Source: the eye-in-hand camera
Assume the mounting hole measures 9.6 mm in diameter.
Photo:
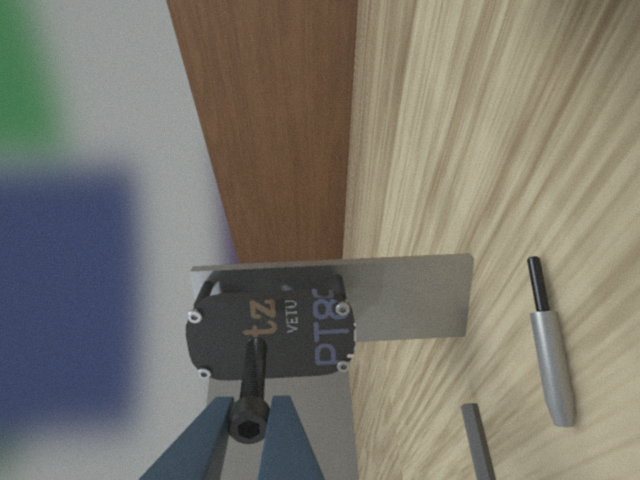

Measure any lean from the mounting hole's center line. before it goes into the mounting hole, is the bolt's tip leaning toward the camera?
no
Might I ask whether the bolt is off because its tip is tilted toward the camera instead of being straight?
No
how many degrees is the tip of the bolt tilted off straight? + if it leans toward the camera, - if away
-3°
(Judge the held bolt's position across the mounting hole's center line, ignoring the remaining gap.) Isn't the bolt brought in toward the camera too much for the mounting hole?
Yes
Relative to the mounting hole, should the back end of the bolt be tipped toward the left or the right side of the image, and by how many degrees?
Toward the left side, 2 degrees
